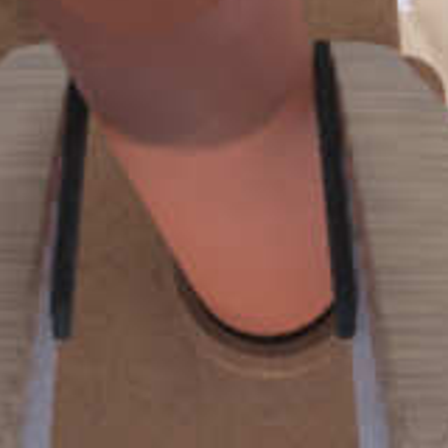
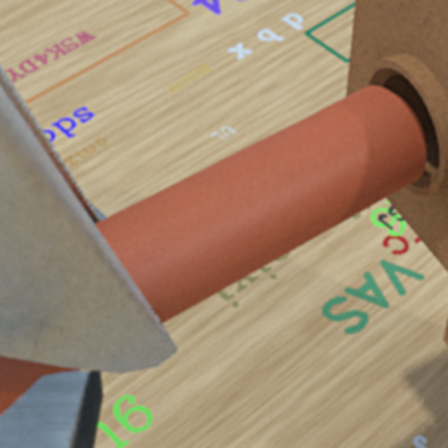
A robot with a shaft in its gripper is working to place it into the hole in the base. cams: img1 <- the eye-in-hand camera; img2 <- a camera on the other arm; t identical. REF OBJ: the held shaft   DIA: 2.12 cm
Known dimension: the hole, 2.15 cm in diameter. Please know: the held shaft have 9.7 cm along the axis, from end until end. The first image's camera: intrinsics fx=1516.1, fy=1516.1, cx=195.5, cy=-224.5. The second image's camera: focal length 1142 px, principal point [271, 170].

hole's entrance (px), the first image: [268, 256]
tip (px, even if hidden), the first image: [268, 254]
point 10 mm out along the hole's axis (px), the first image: [271, 236]
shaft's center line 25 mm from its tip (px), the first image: [247, 199]
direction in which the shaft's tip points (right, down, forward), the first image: [0.14, 0.52, 0.84]
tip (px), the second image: [397, 130]
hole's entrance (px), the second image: [402, 128]
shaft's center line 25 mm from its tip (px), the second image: [298, 183]
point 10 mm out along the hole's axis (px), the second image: [360, 144]
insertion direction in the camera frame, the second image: [0.87, -0.34, 0.35]
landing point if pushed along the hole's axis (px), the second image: [402, 128]
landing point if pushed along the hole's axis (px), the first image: [268, 256]

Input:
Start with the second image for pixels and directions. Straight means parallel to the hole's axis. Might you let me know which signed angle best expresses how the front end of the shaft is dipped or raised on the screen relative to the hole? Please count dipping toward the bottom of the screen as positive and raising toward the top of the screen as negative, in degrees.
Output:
-5.8°

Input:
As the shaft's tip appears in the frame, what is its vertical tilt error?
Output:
Tip tilted up

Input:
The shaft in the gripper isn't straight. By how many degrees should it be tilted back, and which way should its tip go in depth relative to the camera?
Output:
4.9°, tip toward the camera

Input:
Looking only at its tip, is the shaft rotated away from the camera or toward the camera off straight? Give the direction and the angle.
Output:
Away from the camera, 4.9°

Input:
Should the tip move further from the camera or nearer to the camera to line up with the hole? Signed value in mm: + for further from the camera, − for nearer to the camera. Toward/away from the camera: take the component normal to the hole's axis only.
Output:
0.0
